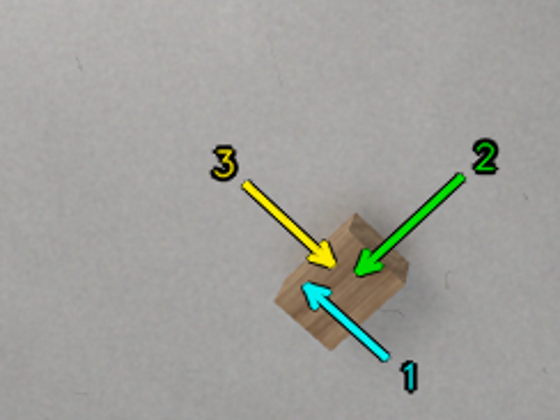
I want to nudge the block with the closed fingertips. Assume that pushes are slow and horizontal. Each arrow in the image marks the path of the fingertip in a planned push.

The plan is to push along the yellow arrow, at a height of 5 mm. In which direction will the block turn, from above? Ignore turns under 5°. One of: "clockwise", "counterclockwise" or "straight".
straight
